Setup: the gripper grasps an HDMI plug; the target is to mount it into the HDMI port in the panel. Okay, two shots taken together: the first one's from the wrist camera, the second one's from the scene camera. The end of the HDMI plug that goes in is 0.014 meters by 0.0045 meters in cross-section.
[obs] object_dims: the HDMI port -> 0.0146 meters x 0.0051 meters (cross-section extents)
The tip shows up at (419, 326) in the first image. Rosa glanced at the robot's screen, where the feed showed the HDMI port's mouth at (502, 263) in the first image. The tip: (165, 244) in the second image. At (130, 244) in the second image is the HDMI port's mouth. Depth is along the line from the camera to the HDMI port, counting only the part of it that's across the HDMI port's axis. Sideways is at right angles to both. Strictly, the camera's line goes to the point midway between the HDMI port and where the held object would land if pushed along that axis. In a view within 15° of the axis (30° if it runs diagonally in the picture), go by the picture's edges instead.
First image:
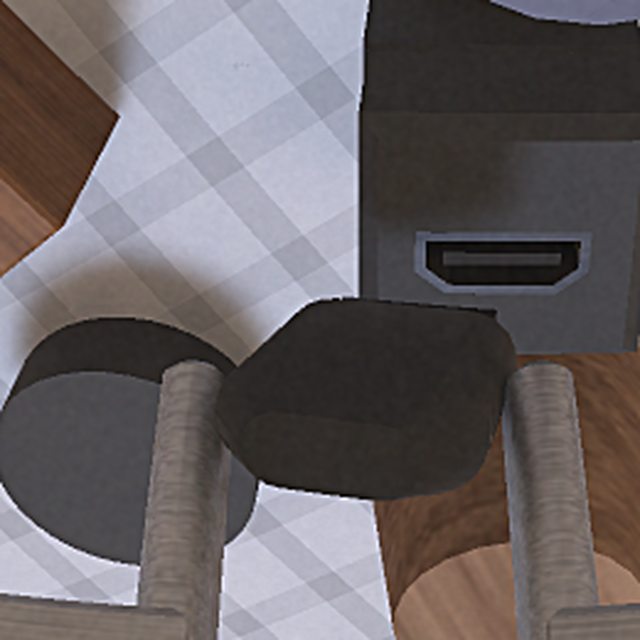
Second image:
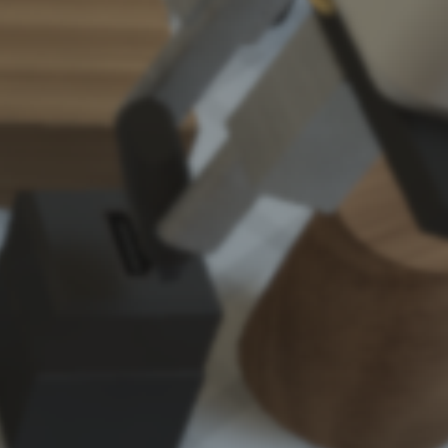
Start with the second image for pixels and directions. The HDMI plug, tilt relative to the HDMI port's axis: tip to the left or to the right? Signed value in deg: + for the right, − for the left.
+13
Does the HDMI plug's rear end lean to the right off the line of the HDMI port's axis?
no
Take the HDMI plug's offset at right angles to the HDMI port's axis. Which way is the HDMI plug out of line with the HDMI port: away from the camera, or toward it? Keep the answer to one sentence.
It is out of line toward the camera.
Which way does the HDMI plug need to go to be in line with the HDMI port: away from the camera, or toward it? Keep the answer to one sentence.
It needs to go away from the camera.
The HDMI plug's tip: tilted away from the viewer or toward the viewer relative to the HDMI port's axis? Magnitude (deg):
away, 18°
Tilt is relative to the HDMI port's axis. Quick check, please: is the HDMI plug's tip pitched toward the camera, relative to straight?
No
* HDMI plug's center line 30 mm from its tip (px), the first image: (342, 437)
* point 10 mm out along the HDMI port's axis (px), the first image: (506, 322)
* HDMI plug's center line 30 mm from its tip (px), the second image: (152, 144)
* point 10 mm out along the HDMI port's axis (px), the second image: (144, 201)
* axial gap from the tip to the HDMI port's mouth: 8.1 mm
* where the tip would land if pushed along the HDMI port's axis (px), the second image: (153, 278)
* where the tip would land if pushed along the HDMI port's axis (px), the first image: (420, 277)
